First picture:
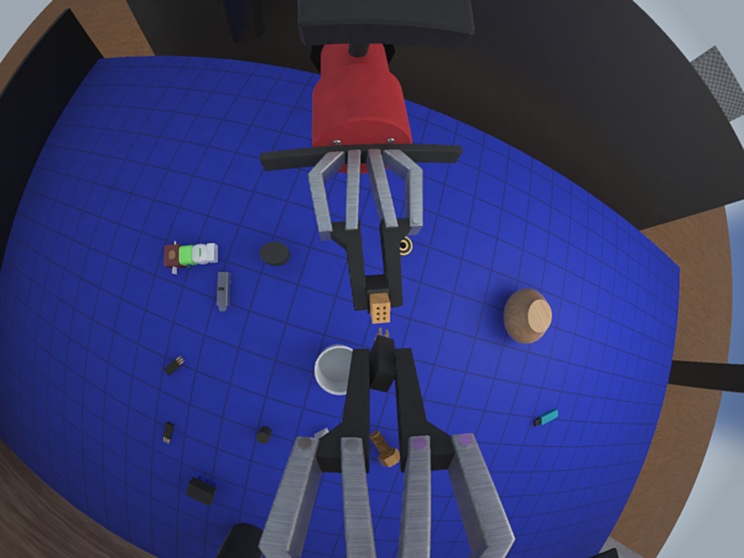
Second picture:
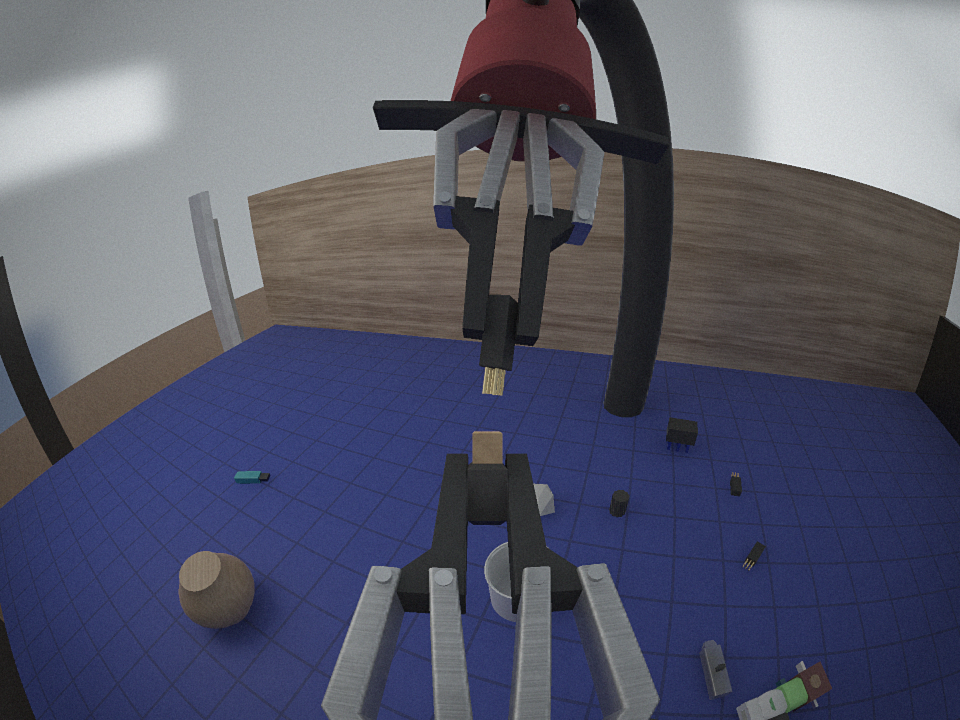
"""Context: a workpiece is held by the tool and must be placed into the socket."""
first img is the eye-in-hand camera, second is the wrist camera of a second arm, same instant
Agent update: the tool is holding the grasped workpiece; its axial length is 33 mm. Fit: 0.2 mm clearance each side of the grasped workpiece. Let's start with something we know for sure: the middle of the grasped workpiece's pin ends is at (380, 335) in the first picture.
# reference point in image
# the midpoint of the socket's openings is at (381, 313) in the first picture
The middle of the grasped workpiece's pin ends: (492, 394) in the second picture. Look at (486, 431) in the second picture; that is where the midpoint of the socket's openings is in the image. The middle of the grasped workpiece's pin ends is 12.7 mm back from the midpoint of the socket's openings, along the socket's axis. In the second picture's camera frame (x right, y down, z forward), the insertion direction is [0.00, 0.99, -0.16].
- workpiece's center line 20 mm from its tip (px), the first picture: (382, 361)
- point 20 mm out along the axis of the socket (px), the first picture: (387, 338)
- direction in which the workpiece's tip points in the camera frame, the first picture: [0.01, -0.41, 0.91]
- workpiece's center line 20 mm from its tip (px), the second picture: (499, 336)
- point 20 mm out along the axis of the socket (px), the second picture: (486, 371)
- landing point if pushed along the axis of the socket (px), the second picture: (492, 431)
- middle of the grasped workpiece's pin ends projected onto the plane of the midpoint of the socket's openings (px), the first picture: (377, 319)
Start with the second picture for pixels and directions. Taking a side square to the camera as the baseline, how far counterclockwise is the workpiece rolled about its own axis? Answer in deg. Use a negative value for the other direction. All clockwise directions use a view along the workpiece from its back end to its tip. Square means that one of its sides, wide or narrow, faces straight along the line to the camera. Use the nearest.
-19.5
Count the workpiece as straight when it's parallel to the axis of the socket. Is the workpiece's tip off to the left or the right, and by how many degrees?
The left, 7.2°
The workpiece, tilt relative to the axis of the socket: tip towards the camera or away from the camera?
away
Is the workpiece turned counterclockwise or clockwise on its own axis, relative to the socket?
clockwise
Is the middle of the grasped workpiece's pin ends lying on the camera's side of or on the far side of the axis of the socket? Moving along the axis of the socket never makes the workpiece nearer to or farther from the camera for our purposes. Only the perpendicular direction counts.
far side
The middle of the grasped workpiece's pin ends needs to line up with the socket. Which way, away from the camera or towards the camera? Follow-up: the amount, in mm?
towards, 4 mm
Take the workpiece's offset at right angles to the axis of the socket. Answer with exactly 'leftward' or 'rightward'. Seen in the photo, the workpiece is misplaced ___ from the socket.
rightward
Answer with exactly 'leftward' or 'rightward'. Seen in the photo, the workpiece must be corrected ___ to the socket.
leftward
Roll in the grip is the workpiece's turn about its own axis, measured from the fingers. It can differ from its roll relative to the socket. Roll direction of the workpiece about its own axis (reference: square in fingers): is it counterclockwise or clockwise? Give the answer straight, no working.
clockwise
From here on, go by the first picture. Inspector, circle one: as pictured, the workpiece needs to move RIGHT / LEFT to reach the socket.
Right
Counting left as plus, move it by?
-3 mm
